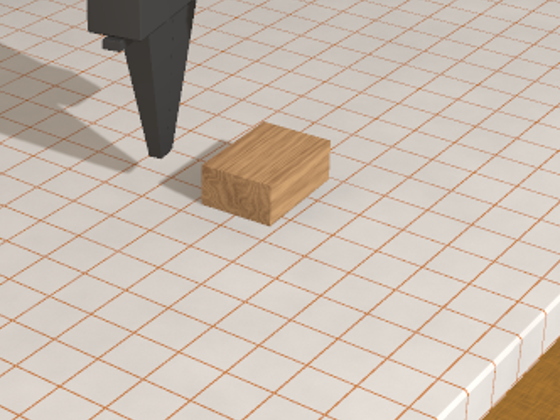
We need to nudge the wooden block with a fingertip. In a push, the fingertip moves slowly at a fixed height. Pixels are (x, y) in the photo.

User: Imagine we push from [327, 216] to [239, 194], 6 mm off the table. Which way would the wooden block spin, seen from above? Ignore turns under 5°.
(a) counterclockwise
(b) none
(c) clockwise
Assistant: c
